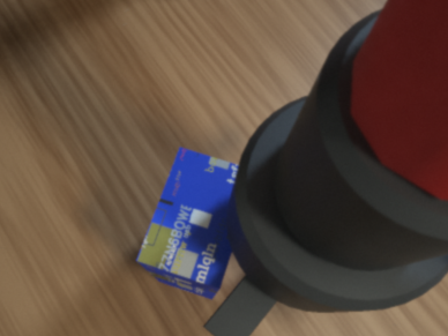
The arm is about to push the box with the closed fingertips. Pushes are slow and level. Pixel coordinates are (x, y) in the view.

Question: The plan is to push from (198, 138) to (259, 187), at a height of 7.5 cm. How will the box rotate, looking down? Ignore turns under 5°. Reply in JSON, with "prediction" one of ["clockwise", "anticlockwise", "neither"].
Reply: {"prediction": "clockwise"}
